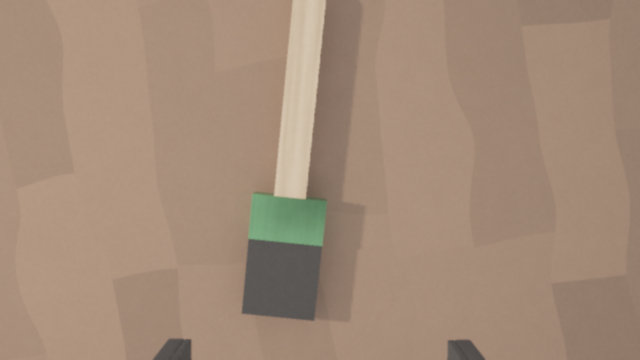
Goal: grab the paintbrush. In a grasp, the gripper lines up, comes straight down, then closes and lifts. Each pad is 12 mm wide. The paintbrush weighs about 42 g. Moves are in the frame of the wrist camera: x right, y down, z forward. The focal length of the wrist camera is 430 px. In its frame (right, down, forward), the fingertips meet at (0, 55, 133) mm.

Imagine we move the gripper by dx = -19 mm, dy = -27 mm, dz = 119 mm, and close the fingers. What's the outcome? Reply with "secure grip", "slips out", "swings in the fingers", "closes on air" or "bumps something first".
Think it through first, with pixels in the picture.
Open fingertips: (220, 227) and (354, 228)
Their height above the table: 7 mm
Way in: clear.
The fingers overlap it by 6 mm from their tips.
Width at the pads: 43 mm
Once gripped, the pads press on it head-on.
Weight: about 42 g
Center of mass: (291, 188), 25 mm horizontally from the middle of where it's gripped
The pads can hold that.
Answer: secure grip

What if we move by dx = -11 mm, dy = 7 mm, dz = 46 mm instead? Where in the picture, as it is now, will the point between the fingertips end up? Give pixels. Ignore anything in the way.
(293, 327)

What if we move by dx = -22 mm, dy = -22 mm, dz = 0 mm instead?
(248, 286)

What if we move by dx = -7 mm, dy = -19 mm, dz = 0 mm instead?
(296, 295)
